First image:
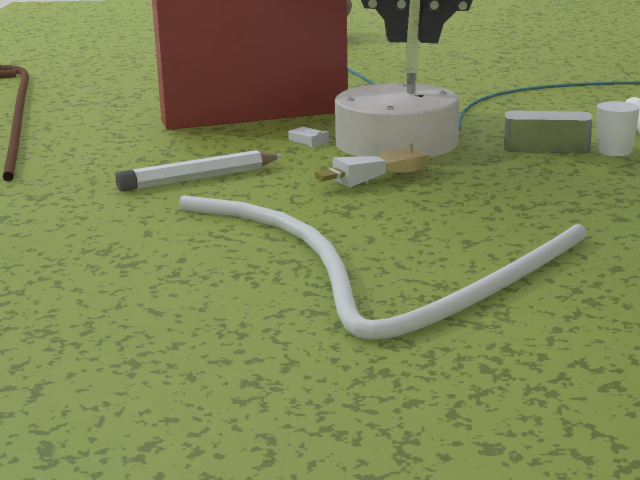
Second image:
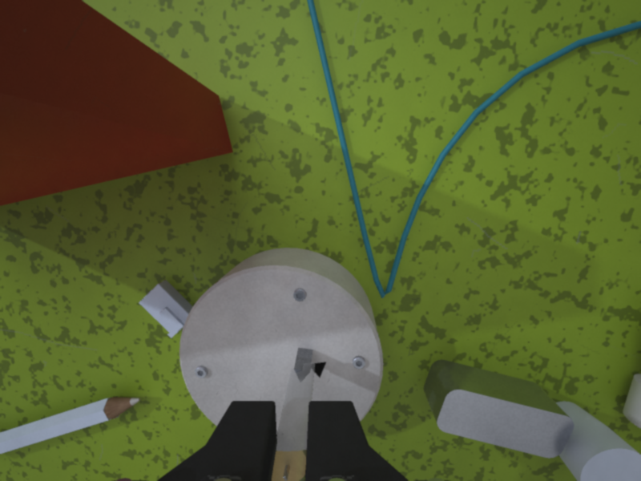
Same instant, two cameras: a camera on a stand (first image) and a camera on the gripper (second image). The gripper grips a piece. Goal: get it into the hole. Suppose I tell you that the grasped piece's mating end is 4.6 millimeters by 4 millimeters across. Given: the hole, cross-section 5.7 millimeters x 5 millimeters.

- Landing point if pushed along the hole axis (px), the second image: x=305, y=351

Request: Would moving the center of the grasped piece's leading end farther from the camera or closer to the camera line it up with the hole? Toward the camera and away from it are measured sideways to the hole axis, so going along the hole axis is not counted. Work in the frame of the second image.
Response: Farther

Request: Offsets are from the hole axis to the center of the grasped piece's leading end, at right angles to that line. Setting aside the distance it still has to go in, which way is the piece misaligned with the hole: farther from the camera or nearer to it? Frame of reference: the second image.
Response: Nearer
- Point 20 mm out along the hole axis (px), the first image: x=420, y=59
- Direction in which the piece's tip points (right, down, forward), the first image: [0.00, 0.93, 0.37]

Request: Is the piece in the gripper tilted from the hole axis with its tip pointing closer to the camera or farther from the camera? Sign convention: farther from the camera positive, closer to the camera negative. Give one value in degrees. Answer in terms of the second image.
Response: -0.4

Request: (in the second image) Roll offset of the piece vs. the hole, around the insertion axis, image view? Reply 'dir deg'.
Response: cw 17.0

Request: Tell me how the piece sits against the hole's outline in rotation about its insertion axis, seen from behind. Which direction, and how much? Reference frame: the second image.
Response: Clockwise, 17.0 degrees
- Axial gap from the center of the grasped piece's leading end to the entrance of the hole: 0.0002 m
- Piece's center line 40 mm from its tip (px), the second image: x=286, y=474

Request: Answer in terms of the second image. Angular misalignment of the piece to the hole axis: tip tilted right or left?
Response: Left

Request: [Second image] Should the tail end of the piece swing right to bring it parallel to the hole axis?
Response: No

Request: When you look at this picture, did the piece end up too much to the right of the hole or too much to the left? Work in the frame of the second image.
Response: left
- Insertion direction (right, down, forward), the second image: [0.06, -0.20, 0.98]
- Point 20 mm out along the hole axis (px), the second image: x=312, y=415
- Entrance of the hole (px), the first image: x=420, y=95
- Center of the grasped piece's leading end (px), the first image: x=411, y=93
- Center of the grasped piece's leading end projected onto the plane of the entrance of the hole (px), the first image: x=411, y=93
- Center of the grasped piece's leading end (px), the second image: x=305, y=352
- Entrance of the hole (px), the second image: x=317, y=368

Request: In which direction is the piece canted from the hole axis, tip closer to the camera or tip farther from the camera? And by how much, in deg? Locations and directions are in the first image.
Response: Farther, 0.3°
